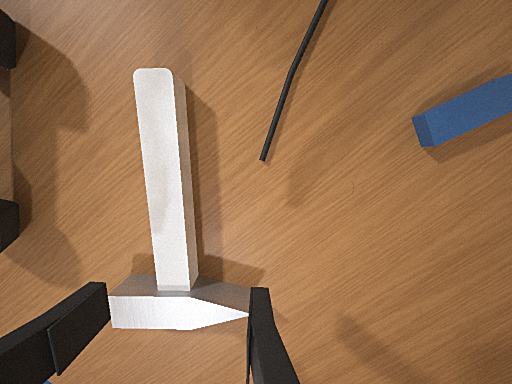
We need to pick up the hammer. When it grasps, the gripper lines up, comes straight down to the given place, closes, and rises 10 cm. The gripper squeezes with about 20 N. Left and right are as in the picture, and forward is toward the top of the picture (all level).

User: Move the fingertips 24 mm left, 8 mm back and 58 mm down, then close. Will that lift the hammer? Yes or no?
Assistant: Yes

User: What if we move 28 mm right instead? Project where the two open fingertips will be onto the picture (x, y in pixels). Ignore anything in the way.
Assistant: (159, 301) and (303, 306)

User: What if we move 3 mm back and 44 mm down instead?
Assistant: (152, 262) and (253, 265)

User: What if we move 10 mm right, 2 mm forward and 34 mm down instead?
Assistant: (157, 264) and (268, 267)
